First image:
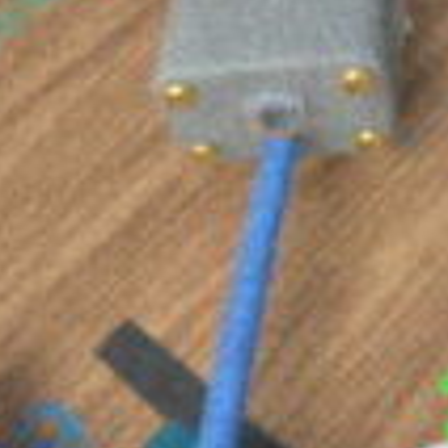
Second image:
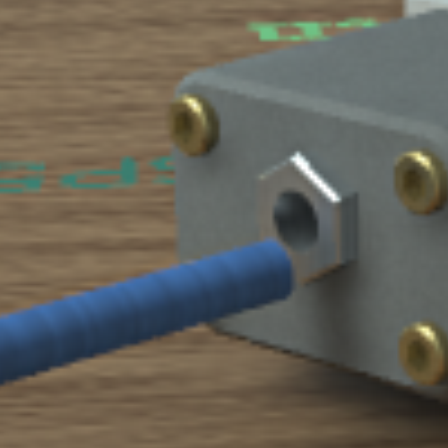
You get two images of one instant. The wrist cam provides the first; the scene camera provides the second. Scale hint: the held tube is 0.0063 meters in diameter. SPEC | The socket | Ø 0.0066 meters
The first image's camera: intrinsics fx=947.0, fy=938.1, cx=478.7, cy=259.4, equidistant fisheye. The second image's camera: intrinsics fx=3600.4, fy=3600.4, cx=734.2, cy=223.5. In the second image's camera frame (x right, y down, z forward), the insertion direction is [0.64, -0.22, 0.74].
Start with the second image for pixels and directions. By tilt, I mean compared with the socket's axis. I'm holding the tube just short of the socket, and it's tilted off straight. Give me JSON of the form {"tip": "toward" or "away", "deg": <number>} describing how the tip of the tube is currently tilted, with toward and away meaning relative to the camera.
{"tip": "toward", "deg": 8}
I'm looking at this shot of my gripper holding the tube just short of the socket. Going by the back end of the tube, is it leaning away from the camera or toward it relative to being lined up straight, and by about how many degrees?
Away from the camera, 8°
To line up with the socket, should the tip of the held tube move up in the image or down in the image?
Up
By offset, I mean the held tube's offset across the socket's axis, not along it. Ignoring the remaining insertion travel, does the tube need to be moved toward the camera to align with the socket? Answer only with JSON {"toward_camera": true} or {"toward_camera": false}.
{"toward_camera": true}
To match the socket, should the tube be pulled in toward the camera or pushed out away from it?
Pulled in
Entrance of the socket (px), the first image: (275, 119)
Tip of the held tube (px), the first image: (280, 147)
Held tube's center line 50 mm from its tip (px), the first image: (226, 399)
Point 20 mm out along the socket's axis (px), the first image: (266, 209)
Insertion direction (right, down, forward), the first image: [-0.04, -0.86, 0.50]
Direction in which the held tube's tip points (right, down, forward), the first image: [0.09, -0.88, 0.46]
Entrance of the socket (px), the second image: (295, 221)
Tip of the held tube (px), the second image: (275, 269)
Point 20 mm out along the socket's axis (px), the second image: (146, 266)
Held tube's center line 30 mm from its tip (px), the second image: (21, 345)
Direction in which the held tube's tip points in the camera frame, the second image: [0.73, -0.23, 0.64]
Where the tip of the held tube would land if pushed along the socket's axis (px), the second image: (299, 262)
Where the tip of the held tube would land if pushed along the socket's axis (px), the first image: (282, 133)
